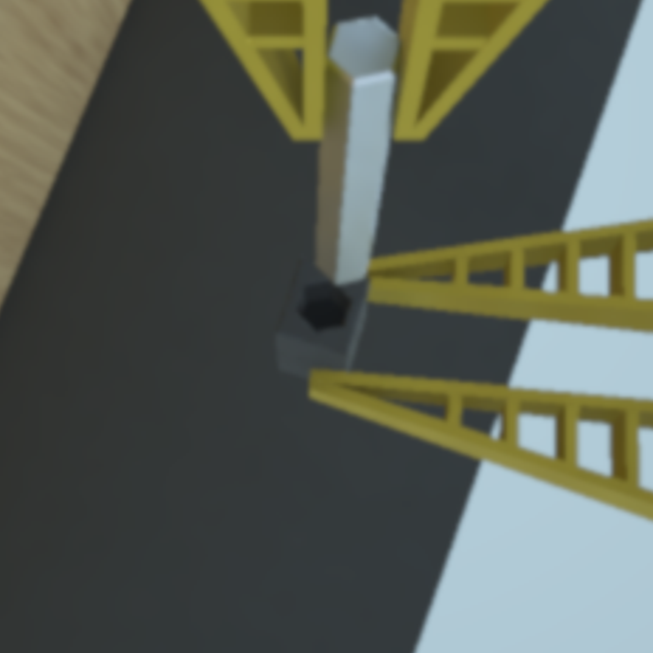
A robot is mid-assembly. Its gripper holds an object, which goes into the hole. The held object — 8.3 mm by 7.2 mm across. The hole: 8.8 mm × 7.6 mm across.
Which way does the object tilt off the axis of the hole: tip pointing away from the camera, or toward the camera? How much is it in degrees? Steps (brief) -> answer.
If it were straight, the object would be seen about 19° from end-on
It's seen about 20° from end-on
Its tail end leans 20 - 19 = 1° away from the camera, so its tip points toward the camera
Answer: toward, 1°
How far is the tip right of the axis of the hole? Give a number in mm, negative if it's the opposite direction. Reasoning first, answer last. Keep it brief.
Tip at (343, 259), hole at (323, 304)
Gap along the axis ≈ 13.3 mm
Pushed straight in, it lands at (341, 287)
Its miss has a component of 16.2 px right
Scale that way ≈ 6.4 px/mm
Offset = 16.2 / 6.4 = 2.5 mm
Answer: 2.5
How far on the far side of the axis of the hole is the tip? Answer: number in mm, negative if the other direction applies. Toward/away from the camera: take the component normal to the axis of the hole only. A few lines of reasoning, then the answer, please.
Tip at (343, 259), hole at (323, 304)
Gap along the axis ≈ 13.3 mm
Pushed straight in, it lands at (341, 287)
Its miss has a component of 18.6 px away from the camera
Scale that way ≈ 6.18 px/mm
Offset = 18.6 / 6.18 = 3.0 mm
Answer: 3.0
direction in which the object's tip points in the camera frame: [0.01, 0.45, 0.89]
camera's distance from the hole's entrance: 18.1 cm
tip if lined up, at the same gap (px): (324, 278)
